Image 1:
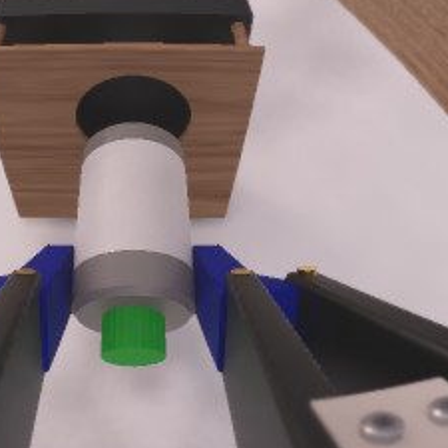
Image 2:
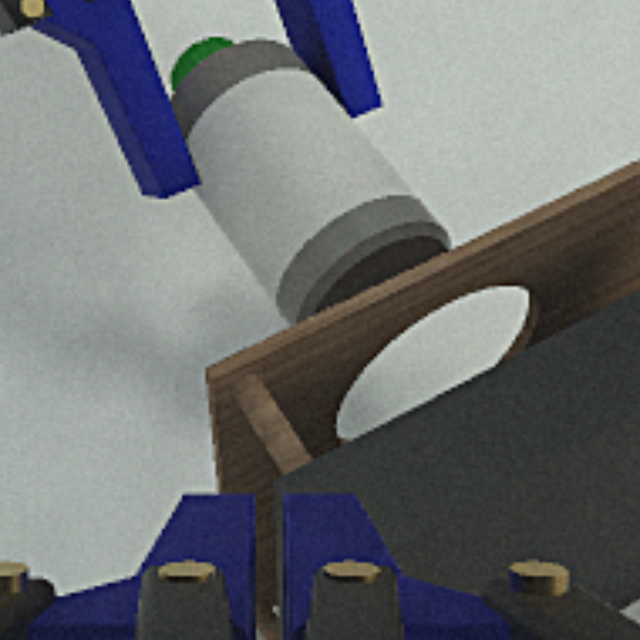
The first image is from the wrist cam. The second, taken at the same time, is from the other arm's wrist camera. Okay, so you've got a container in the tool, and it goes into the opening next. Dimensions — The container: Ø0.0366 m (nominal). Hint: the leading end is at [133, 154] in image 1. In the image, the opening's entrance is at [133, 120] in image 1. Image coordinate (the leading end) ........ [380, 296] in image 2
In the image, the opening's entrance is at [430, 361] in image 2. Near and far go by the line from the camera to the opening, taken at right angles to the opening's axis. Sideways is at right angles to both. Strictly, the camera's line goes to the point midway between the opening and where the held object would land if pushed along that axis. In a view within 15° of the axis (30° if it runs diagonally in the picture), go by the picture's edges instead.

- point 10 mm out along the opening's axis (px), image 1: [133, 139]
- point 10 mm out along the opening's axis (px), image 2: [401, 323]
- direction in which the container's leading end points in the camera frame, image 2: [0.49, 0.68, -0.55]
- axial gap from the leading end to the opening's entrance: 18 mm
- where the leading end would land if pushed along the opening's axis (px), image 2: [430, 361]
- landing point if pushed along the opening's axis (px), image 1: [133, 120]
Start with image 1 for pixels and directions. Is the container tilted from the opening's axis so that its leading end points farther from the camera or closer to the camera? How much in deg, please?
0 degrees
